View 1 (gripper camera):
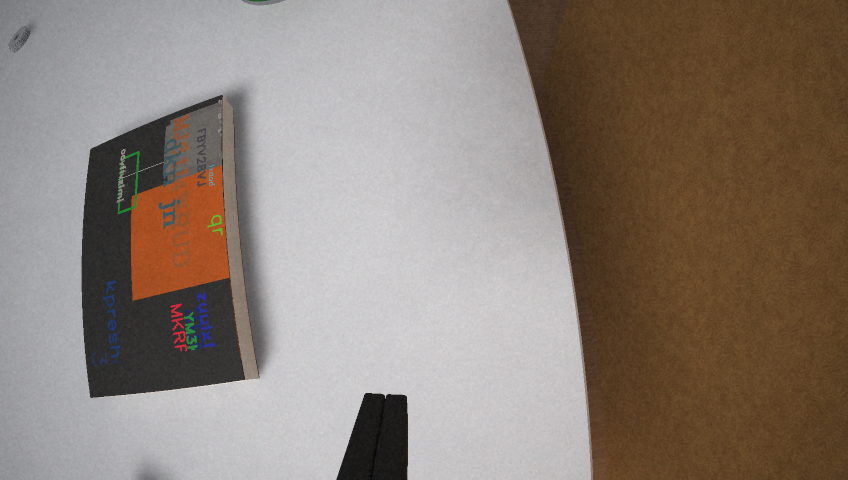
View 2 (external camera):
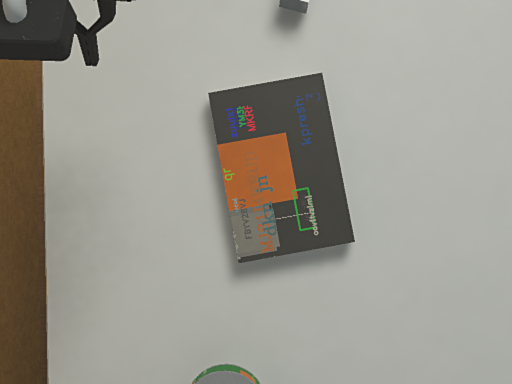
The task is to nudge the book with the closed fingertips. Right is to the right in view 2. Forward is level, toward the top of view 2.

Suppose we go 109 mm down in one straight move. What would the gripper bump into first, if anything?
Nothing
